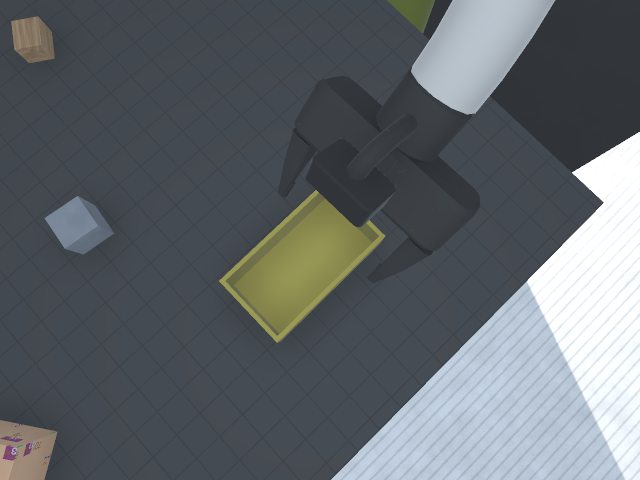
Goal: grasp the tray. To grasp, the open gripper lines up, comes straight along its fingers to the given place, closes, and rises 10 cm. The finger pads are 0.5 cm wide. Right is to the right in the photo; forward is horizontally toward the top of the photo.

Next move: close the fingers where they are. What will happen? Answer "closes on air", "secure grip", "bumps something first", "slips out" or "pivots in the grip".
secure grip
